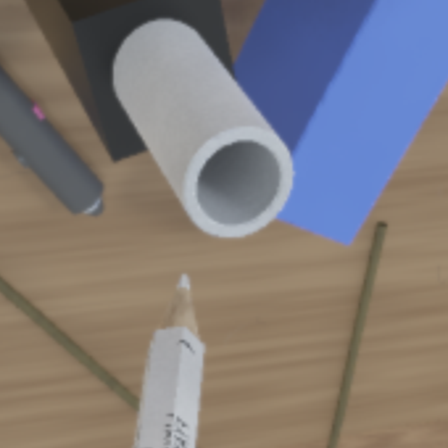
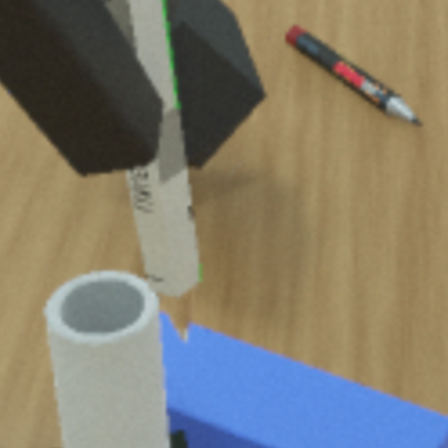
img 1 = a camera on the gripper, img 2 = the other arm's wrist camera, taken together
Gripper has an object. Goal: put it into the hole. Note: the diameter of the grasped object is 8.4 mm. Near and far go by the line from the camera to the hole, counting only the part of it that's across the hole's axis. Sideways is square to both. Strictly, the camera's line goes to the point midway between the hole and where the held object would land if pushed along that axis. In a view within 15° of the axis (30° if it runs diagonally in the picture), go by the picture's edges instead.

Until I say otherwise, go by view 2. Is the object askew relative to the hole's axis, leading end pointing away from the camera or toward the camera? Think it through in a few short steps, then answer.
If it were straight, the object would be seen about 49° from end-on
It's seen about 29° from end-on
Its tail end leans 49 - 29 = 20° toward the camera, so its leading end points away from the camera
So: Away

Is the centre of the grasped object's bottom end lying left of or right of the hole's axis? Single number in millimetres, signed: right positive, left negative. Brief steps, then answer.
Leading end at [184, 339], hole at [102, 304]
Gap along the axis ≈ 0.7 mm
Pushed straight in, it lands at [184, 343]
Its miss has a component of 78.9 px right
Scale that way ≈ 6.63 px/mm
Offset = 78.9 / 6.63 = 11.9 mm
So: 11.9

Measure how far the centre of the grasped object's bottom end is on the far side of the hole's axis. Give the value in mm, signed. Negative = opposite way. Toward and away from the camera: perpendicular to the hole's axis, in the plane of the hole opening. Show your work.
View 2: leading end at [184, 339], hole at [102, 304]
View 1: leading end at [184, 276], hole at [239, 185]
Let g be the gap along the axis, d the offset away from view 2's camera, and s the offset to the right in view 2
s ≈ 11.9 mm
In view 2 it looks -6.6 mm out along the axis: 0.78 g + 0.63 d - 0.02 s = -6.6
In view 1 it looks -14.8 mm across the axis (right is positive): 0.92 d - 0.4 s = -14.8
Solving: g = 0.7 mm, d = -10.9 mm
So: -10.9

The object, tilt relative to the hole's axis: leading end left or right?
Right
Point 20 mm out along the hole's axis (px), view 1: [286, 254]
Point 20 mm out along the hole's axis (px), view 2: [91, 198]
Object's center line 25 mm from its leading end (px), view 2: [169, 249]
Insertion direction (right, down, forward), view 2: [0.01, 0.86, 0.50]
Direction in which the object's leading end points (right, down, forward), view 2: [0.03, 0.63, 0.78]
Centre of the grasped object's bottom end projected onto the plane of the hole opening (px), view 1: [183, 274]
